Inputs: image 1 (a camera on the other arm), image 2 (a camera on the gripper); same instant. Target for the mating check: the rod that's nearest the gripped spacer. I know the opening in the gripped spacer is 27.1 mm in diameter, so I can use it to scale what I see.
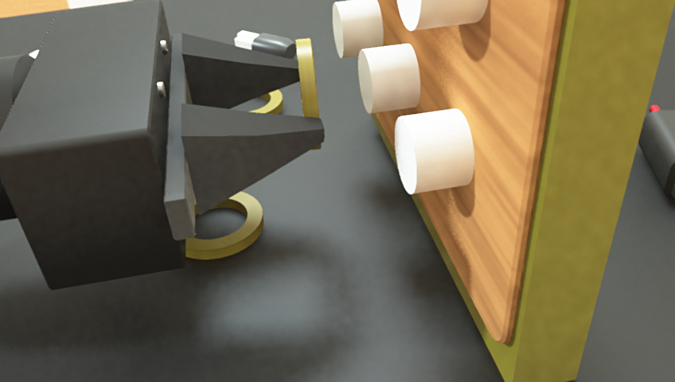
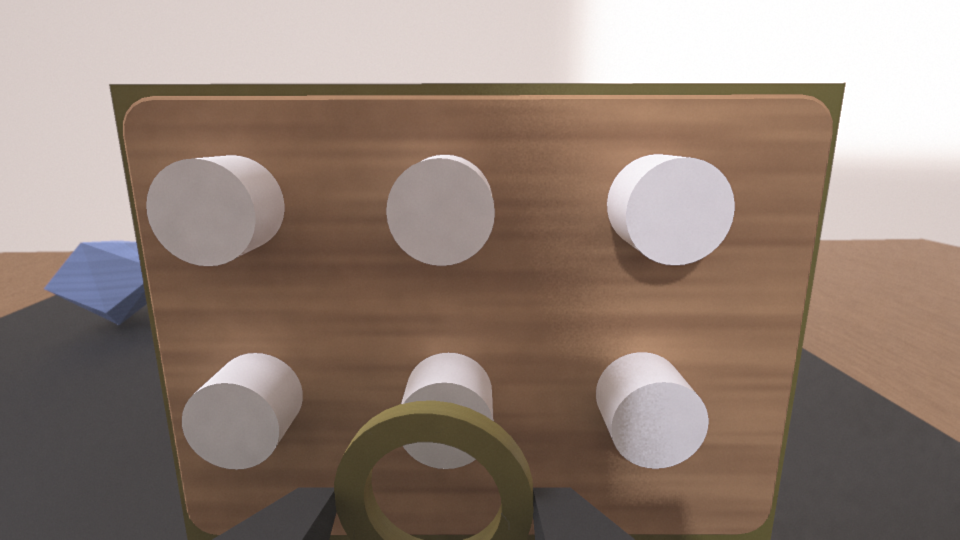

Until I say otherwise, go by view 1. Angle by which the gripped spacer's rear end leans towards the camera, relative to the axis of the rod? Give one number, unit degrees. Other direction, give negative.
-5
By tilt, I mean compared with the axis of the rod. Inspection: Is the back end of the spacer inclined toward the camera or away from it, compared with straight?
The back end is inclined 5° away from the camera.
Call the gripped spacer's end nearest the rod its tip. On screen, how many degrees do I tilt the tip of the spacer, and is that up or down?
2°, up
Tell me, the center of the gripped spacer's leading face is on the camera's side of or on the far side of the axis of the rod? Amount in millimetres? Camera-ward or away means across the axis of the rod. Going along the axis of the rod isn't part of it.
1.7 mm to the far side
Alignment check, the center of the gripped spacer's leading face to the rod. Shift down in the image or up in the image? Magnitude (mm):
2.0 mm up
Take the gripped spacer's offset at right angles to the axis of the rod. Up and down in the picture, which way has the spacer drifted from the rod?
Down
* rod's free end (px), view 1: [365, 81]
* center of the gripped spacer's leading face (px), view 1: [315, 94]
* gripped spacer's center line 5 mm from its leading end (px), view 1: [301, 95]
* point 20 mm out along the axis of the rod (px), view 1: [310, 89]
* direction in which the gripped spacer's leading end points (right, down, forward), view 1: [0.99, -0.10, 0.05]
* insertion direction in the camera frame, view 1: [0.98, -0.16, 0.13]
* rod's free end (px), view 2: [445, 426]
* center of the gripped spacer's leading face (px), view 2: [436, 486]
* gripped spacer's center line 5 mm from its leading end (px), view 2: [431, 503]
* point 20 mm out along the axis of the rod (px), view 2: [438, 481]
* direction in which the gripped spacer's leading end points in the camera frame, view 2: [0.10, -0.25, 0.96]
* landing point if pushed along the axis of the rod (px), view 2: [442, 436]
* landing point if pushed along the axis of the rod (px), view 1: [365, 87]
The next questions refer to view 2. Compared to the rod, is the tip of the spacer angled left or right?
Right.
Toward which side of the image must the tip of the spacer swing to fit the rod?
Left
